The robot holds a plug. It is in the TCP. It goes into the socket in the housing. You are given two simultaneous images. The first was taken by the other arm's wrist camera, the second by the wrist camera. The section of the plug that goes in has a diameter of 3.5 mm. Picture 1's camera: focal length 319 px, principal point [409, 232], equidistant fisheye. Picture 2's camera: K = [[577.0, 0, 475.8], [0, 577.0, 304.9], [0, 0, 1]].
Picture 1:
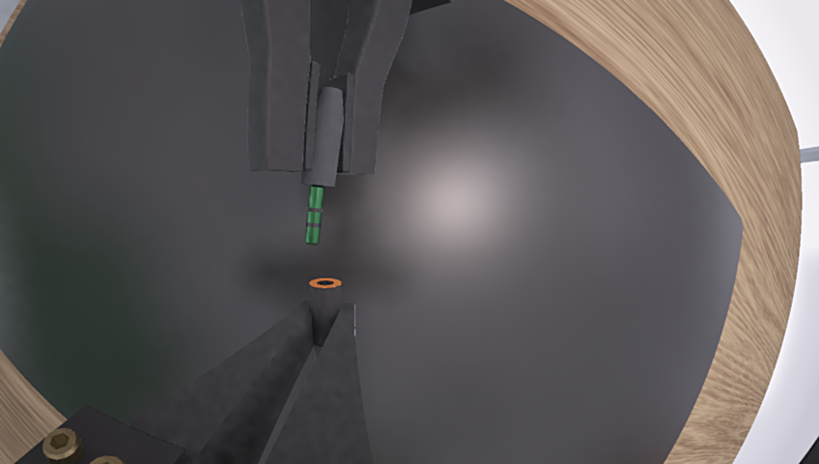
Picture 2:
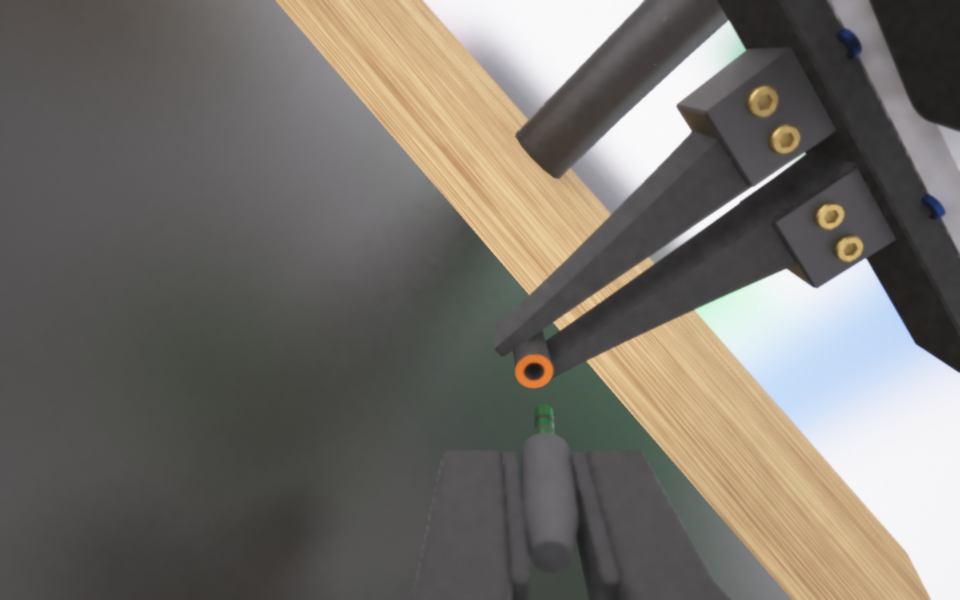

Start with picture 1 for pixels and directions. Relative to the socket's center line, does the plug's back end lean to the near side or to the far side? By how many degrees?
Far side, 1°

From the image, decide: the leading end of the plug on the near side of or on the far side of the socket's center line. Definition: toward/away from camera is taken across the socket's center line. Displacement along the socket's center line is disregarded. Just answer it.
Far side

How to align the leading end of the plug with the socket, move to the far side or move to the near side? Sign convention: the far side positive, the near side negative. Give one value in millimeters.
-2.1

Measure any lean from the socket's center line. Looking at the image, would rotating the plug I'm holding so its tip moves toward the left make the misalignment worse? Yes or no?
Yes
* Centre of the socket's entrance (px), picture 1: [325, 282]
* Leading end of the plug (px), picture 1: [312, 244]
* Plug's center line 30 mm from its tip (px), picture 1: [326, 118]
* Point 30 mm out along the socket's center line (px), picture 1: [326, 154]
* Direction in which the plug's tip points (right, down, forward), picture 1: [-0.12, 0.99, 0.09]
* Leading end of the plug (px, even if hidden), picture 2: [543, 410]
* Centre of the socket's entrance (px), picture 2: [534, 371]
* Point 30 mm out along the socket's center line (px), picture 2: [552, 466]
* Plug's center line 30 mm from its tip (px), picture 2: [549, 519]
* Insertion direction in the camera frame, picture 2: [0.00, -0.38, 0.92]
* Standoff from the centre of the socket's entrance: 9.0 mm
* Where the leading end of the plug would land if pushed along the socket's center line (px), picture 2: [538, 386]
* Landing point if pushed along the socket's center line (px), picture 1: [313, 280]

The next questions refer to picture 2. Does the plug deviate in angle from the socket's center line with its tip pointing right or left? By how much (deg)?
Right, 4°
